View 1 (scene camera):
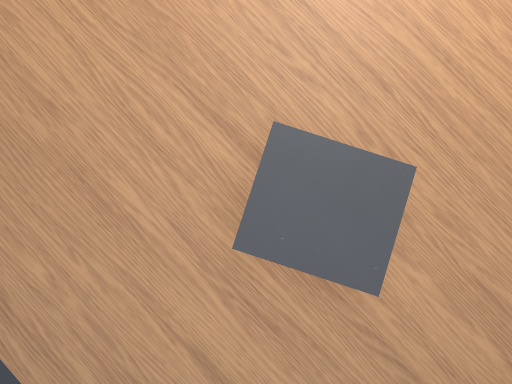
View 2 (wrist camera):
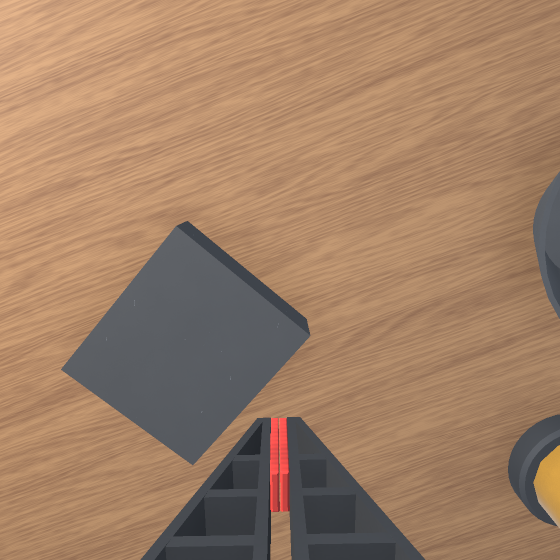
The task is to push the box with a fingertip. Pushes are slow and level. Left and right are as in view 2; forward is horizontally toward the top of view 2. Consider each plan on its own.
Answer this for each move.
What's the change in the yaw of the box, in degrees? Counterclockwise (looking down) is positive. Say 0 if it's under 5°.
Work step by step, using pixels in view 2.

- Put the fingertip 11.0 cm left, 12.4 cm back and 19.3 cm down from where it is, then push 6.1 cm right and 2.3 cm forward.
Center of mass: (190, 342)
Path: (132, 445) to (212, 417)
Looking along the push, its line passes 6.3 cm right of the center of mass.
Pushing on the right turns it counterclockwise.
Answer: 24

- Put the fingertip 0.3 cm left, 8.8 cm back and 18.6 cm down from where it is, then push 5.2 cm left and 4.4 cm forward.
Center of mass: (190, 342)
Path: (273, 405) to (200, 349)
The line of the push goes through the center of mass.
That leaves almost no lever to turn it.
Answer: 0

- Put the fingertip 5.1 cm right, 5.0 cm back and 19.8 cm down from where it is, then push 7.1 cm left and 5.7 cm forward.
Center of mass: (190, 342)
Path: (344, 350) to (248, 275)
Looking along the push, its line passes 6.2 cm right of the center of mass.
Pushing on the right turns it counterclockwise.
Answer: 36
